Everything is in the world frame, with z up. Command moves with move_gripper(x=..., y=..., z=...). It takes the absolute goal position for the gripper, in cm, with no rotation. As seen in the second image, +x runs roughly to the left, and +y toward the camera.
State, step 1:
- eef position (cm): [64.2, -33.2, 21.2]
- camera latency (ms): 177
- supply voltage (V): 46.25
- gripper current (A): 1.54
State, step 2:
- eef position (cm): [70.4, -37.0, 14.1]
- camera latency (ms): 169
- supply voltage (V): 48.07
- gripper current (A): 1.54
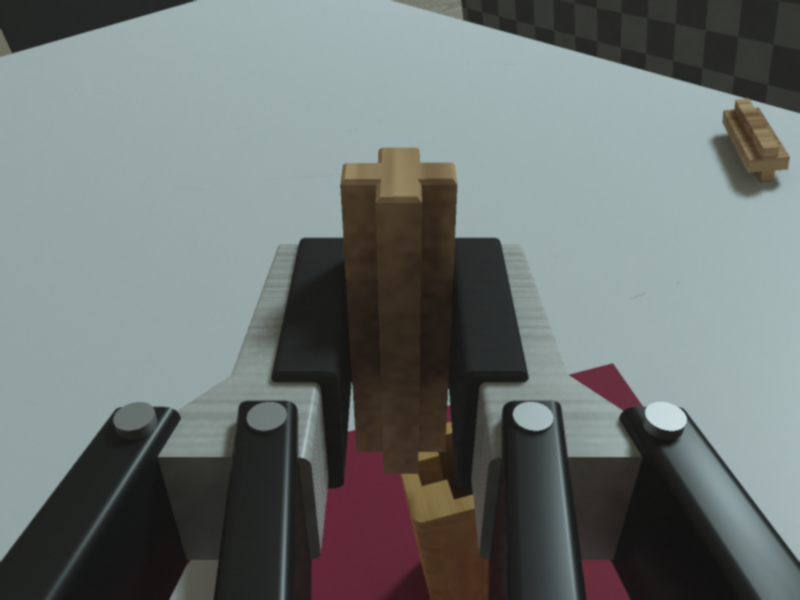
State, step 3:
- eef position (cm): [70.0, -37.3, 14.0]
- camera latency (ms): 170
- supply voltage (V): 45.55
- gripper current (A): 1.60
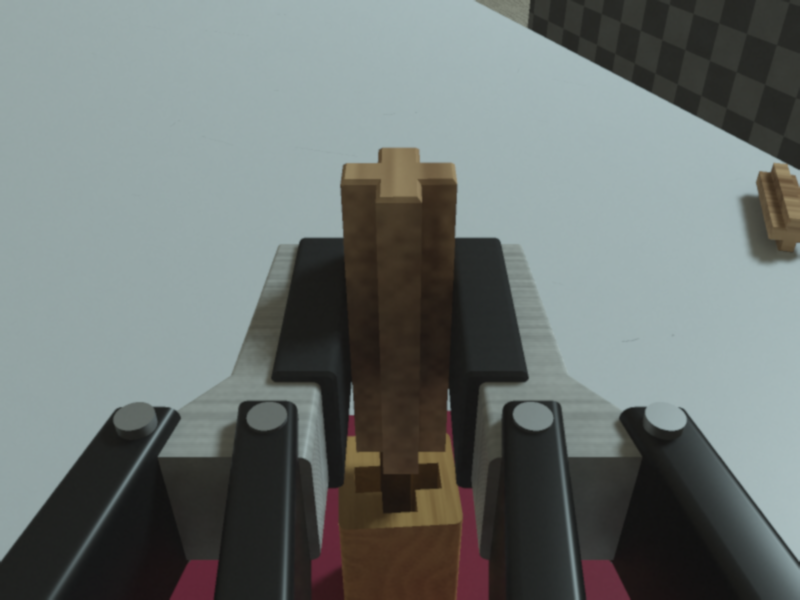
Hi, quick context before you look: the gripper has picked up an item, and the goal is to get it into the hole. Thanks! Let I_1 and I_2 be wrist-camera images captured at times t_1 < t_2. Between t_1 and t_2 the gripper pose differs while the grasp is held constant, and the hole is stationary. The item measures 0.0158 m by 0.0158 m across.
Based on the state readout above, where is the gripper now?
[70.0, -37.3, 14.0]
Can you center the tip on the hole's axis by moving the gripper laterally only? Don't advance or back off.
move_gripper(x=70.0, y=-37.2, z=14.0)
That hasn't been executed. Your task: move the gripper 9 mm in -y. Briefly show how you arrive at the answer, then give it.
Now at [70.0, -37.3, 14.0]
Move by [0.0, -0.9, 0.0]
x: 70.0 + 0.0 = 70.0
y: -37.3 - 0.9 = -38.2
z: 14.0 + 0.0 = 14.0
Final answer: move_gripper(x=70.0, y=-38.2, z=14.0)
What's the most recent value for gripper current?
1.60 A
